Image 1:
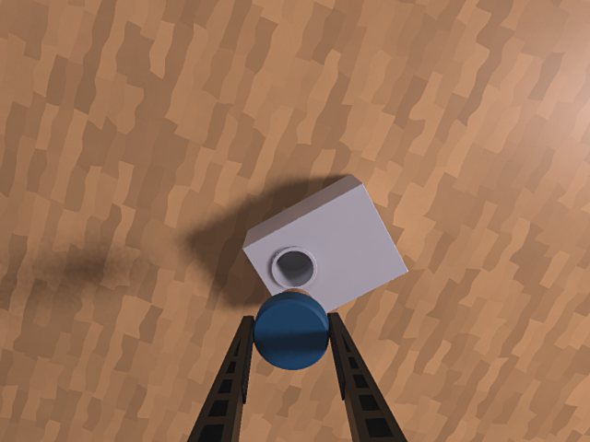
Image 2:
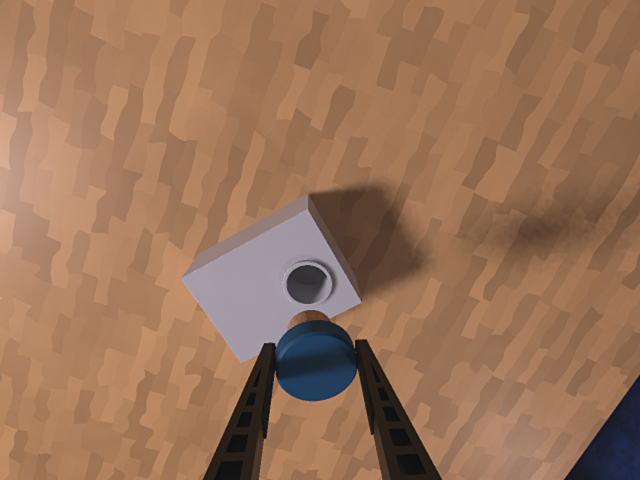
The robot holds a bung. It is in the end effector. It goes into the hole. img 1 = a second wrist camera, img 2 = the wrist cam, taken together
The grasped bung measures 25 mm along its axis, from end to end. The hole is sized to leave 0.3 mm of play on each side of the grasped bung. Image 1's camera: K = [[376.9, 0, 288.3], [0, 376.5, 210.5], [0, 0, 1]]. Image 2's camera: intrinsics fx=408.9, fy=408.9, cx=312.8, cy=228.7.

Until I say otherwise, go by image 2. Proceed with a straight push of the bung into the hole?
Not yet. Swing the bung's tail end 6° left and 3° to the near side, pivoting on its leading end. Move the bung 0.8 mm left. Then push it straight in.
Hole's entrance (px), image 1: (294, 269)
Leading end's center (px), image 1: (295, 307)
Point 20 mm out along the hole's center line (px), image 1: (295, 284)
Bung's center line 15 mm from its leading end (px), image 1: (292, 323)
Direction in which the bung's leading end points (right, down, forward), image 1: [0.09, -0.20, 0.98]
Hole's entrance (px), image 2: (307, 284)
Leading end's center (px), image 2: (309, 329)
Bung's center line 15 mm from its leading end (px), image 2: (314, 351)
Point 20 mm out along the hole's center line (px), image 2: (307, 302)
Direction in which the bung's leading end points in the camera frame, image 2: [-0.12, -0.33, 0.94]
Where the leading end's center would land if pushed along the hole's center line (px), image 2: (309, 284)
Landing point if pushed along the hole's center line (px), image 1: (292, 269)
